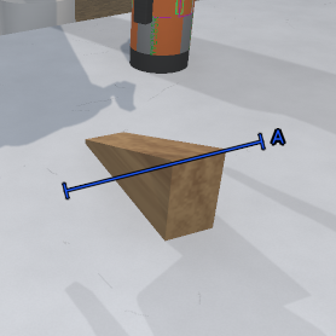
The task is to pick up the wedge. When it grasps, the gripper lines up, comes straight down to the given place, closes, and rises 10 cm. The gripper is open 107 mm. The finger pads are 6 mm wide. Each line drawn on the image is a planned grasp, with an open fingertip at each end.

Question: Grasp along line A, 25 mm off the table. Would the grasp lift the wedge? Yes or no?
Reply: Yes
